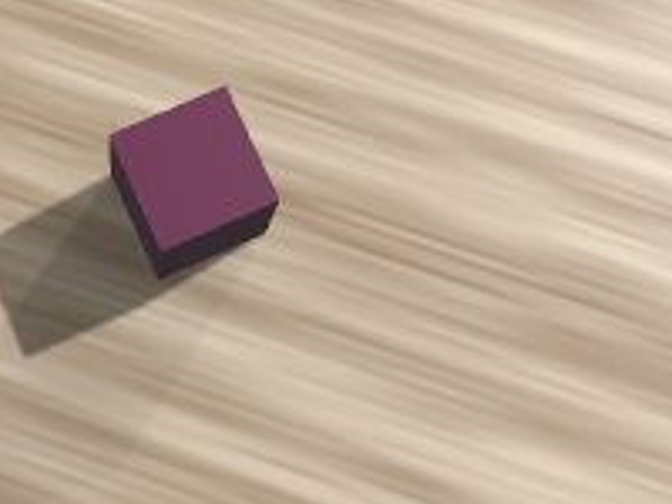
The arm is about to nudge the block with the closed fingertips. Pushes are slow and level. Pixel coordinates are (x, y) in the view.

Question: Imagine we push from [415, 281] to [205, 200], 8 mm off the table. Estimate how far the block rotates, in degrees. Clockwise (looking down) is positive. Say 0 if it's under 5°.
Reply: 0
